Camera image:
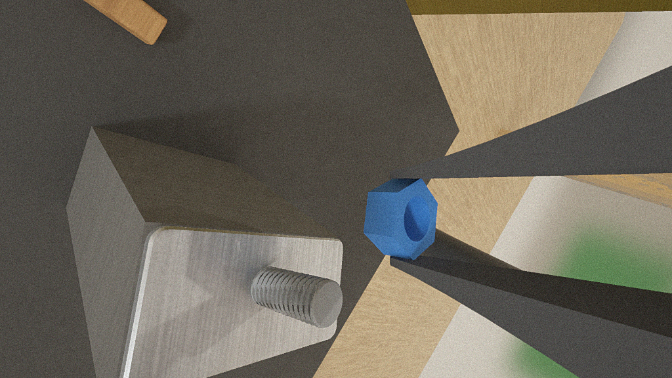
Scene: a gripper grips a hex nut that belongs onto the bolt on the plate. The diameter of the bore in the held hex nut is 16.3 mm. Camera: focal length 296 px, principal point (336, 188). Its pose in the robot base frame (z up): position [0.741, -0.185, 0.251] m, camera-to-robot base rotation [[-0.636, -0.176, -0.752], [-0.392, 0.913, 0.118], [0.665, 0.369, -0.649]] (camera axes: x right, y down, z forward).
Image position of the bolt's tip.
(329, 303)
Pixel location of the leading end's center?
(387, 216)
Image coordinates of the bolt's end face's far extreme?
(342, 303)
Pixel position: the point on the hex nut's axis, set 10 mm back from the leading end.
(408, 218)
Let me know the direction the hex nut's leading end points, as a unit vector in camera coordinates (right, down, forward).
[-0.66, 0.00, 0.75]
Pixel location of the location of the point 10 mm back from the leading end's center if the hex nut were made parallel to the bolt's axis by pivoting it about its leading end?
(411, 216)
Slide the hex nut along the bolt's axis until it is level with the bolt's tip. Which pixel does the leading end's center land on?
(371, 215)
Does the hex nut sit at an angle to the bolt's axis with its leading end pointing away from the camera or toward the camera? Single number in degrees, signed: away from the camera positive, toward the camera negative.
8
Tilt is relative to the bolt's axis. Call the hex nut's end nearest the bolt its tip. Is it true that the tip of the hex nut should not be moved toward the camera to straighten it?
No
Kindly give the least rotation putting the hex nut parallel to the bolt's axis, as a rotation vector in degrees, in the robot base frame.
[3, -8, -3]
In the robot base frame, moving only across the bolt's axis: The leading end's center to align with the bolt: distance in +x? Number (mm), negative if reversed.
21.9
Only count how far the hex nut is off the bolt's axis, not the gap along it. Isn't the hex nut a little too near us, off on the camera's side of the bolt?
No
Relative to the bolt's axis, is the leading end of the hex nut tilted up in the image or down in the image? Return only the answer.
Up
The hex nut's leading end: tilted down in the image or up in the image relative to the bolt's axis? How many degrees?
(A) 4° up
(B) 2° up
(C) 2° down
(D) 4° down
A
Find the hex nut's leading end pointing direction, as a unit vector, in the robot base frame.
[-0.14, 0.35, -0.93]
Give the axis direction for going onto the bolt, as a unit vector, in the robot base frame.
[0.00, 0.40, -0.91]
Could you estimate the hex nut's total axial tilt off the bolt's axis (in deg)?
9
